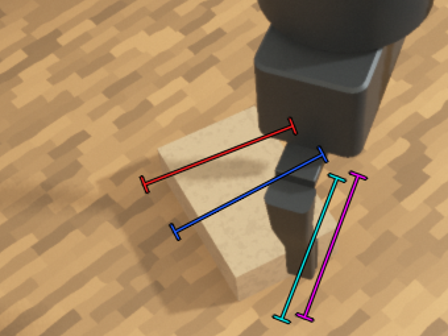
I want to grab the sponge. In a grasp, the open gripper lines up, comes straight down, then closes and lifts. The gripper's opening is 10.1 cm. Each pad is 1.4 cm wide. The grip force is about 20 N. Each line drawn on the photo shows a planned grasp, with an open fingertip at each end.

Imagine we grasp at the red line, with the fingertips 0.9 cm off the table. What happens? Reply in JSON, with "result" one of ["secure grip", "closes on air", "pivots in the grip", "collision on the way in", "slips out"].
{"result": "secure grip"}
